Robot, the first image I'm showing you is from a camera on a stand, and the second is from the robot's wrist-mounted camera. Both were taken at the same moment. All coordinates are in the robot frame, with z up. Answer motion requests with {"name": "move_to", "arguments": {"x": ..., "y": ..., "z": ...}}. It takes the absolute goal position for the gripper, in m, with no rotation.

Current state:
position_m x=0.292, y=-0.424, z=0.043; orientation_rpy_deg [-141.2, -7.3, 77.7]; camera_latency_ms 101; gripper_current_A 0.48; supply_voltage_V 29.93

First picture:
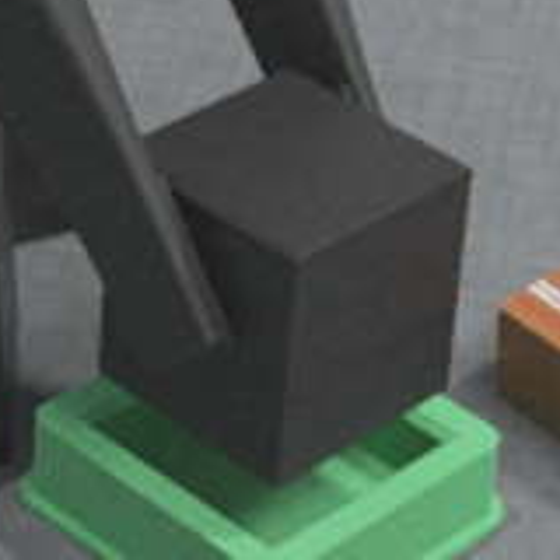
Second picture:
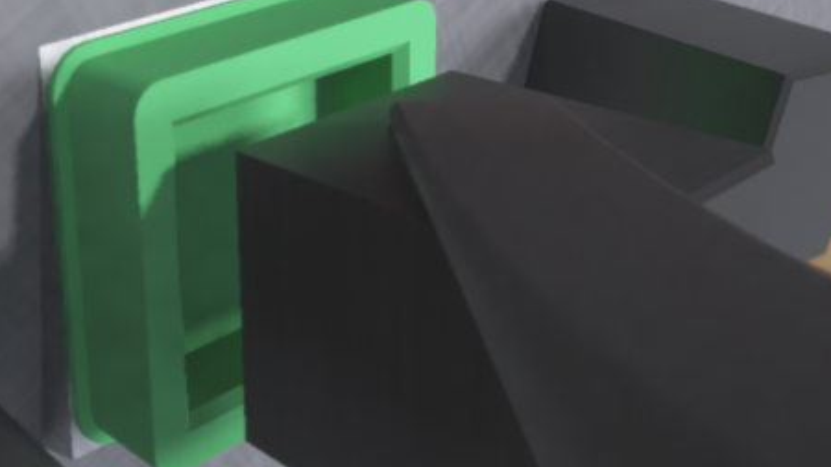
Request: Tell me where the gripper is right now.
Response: x=0.292, y=-0.424, z=0.043
